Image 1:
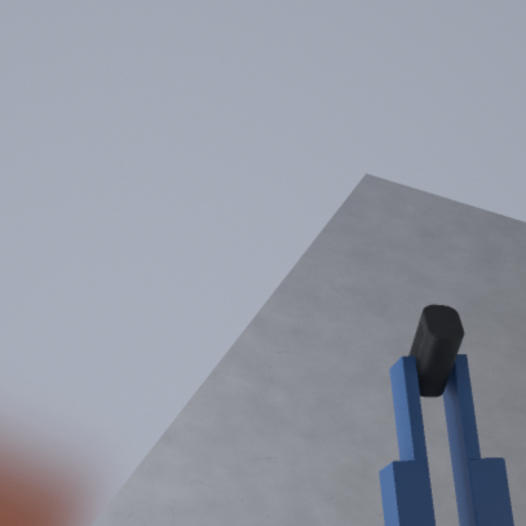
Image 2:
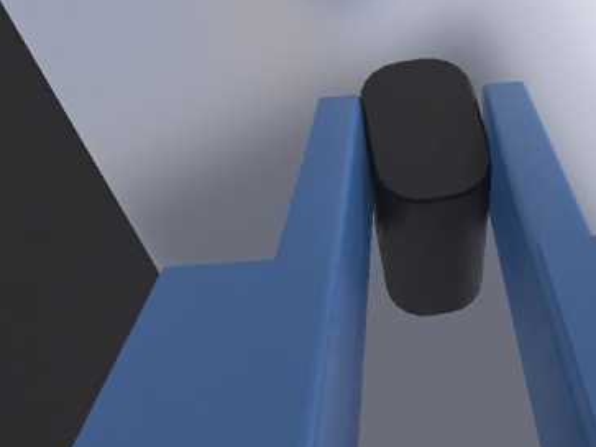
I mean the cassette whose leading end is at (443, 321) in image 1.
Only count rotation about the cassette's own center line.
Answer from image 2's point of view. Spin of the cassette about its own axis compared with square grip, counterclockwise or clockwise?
Counterclockwise
